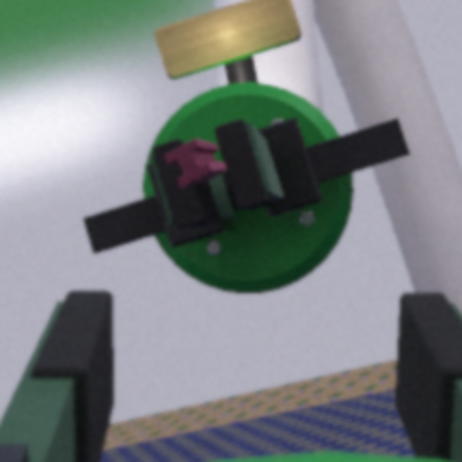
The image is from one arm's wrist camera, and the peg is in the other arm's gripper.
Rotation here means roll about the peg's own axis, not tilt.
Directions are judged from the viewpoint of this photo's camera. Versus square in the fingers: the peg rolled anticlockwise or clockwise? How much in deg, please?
11.3 deg anticlockwise
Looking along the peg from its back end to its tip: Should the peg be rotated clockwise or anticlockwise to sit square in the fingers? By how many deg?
11.3 deg anticlockwise
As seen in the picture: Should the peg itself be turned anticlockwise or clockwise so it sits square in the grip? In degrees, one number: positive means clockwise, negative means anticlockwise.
11.3
